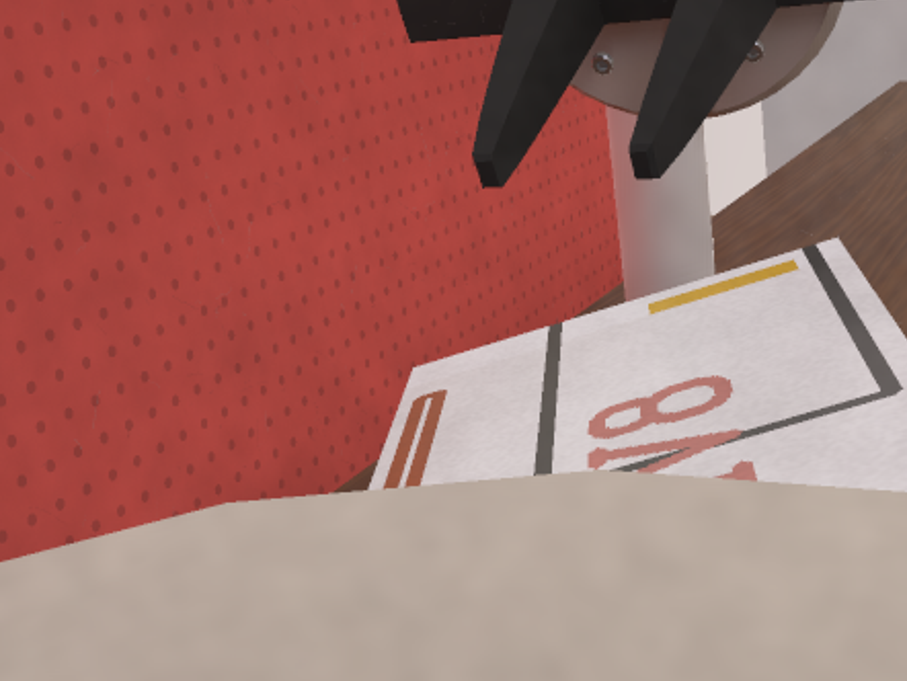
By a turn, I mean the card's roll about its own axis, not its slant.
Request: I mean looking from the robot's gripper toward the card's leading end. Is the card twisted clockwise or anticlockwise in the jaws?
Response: anticlockwise
